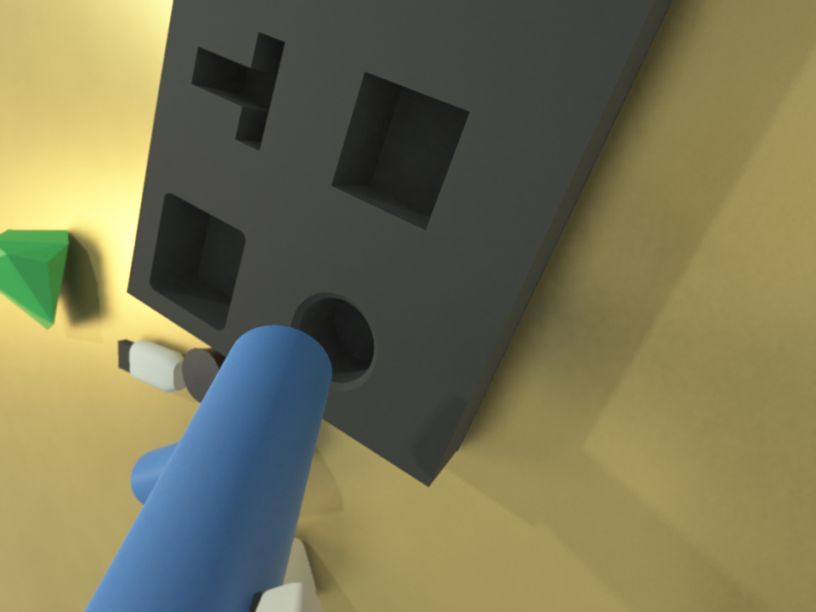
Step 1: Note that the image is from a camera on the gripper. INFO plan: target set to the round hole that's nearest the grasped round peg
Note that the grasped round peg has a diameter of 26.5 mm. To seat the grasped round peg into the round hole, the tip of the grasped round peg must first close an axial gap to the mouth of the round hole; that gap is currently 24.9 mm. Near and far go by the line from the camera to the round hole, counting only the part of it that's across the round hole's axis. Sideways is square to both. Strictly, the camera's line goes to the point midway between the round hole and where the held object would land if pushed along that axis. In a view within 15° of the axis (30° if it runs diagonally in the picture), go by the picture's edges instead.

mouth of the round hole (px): (331, 342)
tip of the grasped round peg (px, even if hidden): (282, 365)
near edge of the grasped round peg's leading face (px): (315, 344)
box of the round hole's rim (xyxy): [295, 299, 371, 384]
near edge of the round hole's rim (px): (365, 326)
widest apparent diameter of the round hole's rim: 89 px
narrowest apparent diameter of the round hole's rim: 72 px
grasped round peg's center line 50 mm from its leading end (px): (219, 527)
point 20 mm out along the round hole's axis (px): (291, 362)
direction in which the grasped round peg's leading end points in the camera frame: [0.01, -0.48, 0.88]
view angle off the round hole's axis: 37°
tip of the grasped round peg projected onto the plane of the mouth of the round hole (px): (334, 340)

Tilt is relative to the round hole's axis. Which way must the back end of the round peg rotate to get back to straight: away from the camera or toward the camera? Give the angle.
Away from the camera, 14°

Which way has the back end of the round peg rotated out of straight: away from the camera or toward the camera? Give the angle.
Toward the camera, 14°

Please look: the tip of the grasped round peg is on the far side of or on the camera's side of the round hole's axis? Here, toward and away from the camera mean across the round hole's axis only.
camera's side

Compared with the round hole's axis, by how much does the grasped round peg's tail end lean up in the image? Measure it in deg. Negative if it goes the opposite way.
-25
